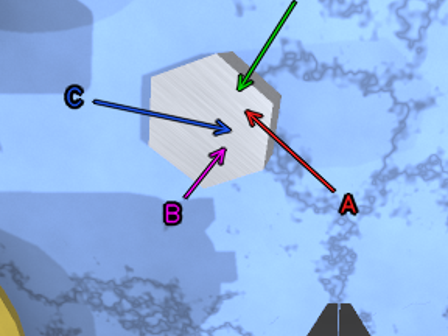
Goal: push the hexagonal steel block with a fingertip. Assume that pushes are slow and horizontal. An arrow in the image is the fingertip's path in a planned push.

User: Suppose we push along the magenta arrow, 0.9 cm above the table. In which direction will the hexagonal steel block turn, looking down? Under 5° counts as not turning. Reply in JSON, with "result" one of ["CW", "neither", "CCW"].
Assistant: {"result": "CCW"}
